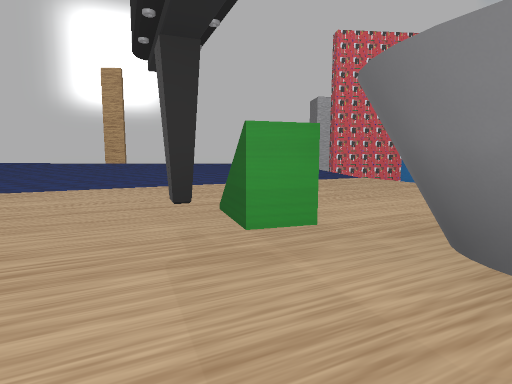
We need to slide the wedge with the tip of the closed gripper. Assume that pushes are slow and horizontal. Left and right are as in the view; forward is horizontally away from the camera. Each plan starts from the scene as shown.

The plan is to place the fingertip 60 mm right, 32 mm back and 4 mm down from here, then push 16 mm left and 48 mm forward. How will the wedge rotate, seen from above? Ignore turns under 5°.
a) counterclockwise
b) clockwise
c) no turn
c

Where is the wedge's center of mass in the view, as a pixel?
(268, 187)

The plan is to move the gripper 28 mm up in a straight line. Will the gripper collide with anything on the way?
No

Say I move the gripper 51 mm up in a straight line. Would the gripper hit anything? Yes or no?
No

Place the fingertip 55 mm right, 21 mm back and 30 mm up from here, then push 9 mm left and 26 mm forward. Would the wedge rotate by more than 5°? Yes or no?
No

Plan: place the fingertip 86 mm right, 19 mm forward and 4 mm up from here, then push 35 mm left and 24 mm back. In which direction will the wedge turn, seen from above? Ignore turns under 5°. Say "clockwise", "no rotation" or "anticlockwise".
clockwise
